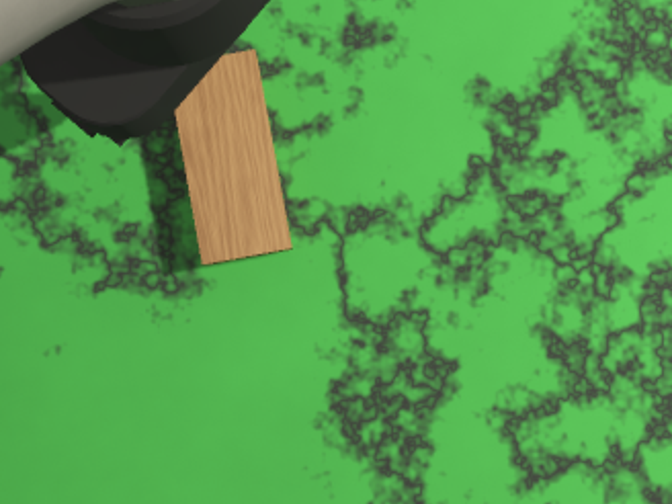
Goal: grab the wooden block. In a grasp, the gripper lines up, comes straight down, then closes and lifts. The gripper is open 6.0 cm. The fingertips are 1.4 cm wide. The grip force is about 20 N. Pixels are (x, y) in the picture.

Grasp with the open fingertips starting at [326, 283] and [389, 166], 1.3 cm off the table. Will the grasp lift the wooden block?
No.
